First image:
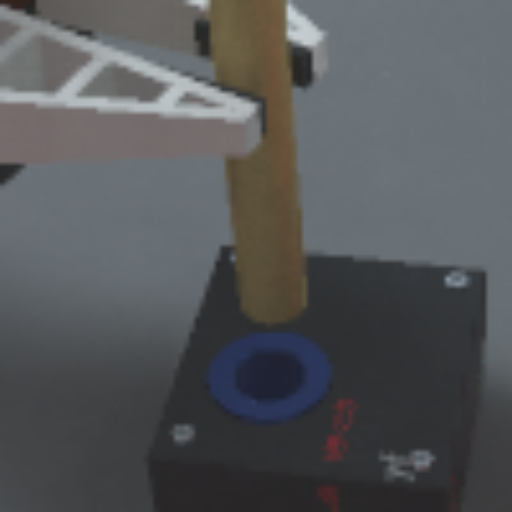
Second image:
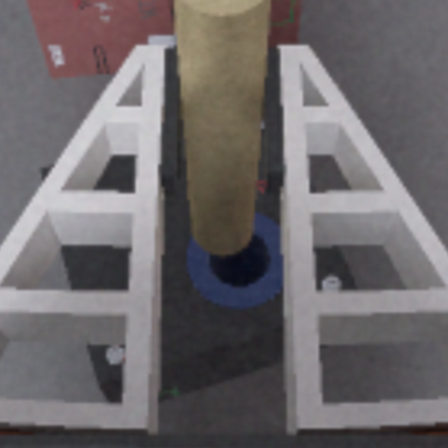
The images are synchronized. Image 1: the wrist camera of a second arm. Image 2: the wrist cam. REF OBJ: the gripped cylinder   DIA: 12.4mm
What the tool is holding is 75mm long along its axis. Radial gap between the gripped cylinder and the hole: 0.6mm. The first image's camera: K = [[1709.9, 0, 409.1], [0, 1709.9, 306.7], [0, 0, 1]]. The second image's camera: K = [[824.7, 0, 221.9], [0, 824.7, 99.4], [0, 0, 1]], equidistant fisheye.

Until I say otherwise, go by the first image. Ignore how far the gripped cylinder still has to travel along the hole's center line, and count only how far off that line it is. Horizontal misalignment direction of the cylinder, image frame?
right

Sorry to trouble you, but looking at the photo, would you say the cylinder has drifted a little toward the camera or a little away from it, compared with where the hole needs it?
away
